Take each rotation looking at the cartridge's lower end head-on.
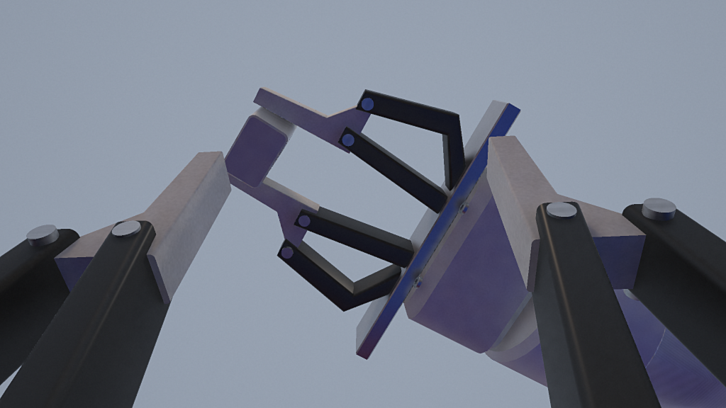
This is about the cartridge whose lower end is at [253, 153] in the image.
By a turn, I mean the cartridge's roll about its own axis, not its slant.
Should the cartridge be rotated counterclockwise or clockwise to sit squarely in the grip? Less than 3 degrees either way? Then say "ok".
counterclockwise
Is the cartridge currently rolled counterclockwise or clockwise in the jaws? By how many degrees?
clockwise, 4 degrees
